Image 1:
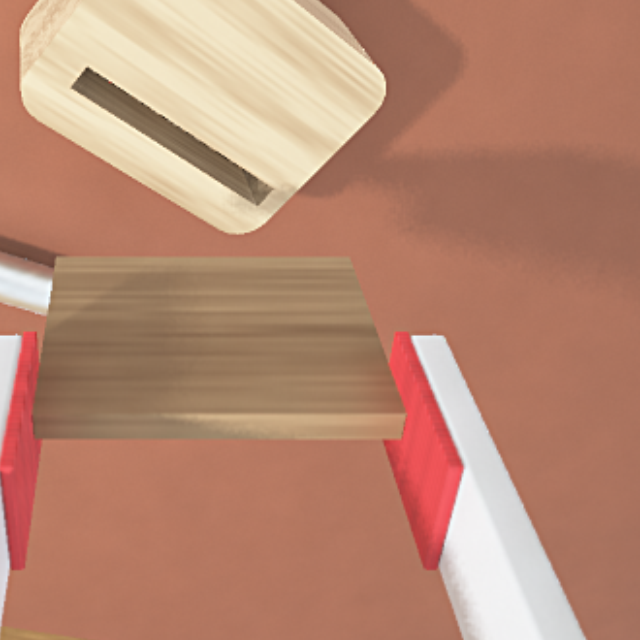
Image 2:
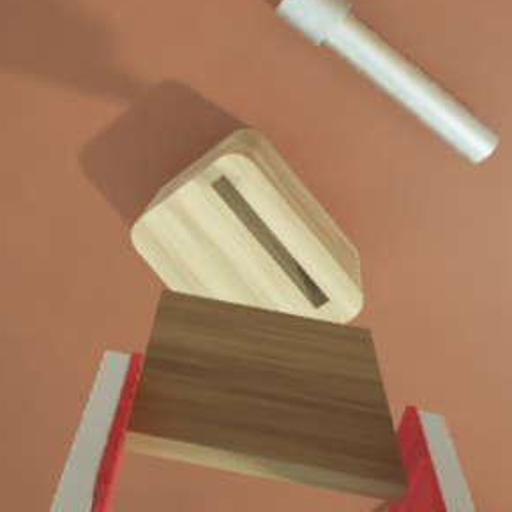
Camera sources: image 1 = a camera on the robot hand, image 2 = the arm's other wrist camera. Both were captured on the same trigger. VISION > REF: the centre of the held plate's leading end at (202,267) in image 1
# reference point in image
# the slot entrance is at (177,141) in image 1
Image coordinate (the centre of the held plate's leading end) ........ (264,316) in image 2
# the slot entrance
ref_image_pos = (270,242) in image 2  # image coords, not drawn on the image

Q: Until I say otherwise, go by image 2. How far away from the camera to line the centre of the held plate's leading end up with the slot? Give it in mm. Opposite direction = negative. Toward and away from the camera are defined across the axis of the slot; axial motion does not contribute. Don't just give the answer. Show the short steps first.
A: Image 2: leading end at (264,316), slot at (270,242)
Image 1: leading end at (202,267), slot at (177,141)
Let g be the gap along the axis, d the offset away from image 2's camera, and s the offset to the right in image 2
s ≈ 2.2 mm
In image 2 it looks 19.1 mm out along the axis: 0.47 g + 0.88 d - 0.01 s = 19.1
In image 1 it looks 24.8 mm out along the axis: 0.53 g - 0.82 d - 0.2 s = 24.8
Solving: g = 44.5 mm, d = -2.0 mm
Answer: 2.0
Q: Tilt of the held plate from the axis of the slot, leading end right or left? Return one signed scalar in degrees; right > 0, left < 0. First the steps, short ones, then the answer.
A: Leading end at (264,316)
30 mm back along its center line: (264,410)
If it were straight, that would be at (249,397)
The difference has a component of 16.6 px right
At about 4.61 px/mm, that's 16.6 / 4.61 = 3.6 mm
Its tail end leans asin(3.6 / 30) = 7° that way, so its leading end points left
Answer: -7
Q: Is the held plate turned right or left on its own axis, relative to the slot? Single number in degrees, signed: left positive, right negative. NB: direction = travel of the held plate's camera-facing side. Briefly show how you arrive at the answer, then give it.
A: Across its leading end, its midline runs from (160,295) to (367,336)
Matched to the slot, that would run from (194,245) to (329,381)
So it's rolled about 38° left
Answer: 38
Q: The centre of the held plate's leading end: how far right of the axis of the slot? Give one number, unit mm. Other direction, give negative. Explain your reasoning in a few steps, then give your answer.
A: Leading end at (264,316), slot at (270,242)
Gap along the axis ≈ 44.4 mm
Pushed straight in, it lands at (278,239)
Its miss has a component of 6.5 px right
Scale that way ≈ 2.92 px/mm
Offset = 6.5 / 2.92 = 2.2 mm
Answer: 2.2
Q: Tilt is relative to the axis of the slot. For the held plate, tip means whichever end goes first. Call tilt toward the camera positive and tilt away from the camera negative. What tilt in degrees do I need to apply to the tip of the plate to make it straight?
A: -5°
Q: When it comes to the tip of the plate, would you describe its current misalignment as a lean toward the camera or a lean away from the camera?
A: Toward
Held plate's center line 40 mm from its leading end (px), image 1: (217,412)
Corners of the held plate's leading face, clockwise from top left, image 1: (56,255), (349,255), (346,278), (57,278)
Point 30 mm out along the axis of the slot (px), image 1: (200,214)
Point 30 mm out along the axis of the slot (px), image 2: (260,291)
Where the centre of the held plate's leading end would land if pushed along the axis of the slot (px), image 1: (168,149)
